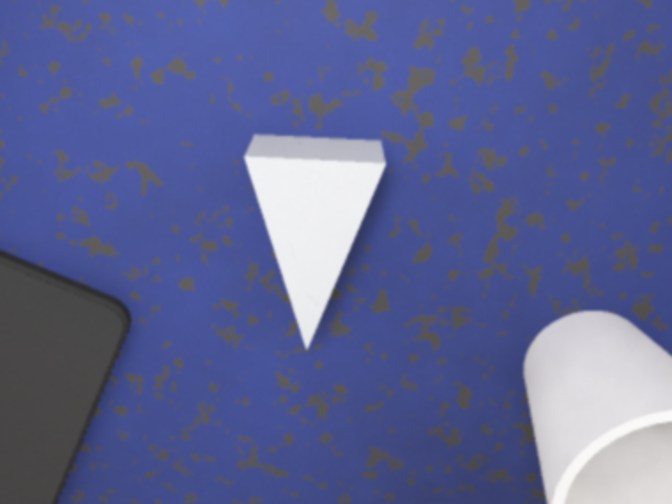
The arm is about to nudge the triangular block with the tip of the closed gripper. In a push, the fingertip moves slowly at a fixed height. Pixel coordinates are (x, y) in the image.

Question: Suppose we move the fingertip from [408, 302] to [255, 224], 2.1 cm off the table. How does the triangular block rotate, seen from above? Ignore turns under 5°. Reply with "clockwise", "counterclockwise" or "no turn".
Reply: clockwise
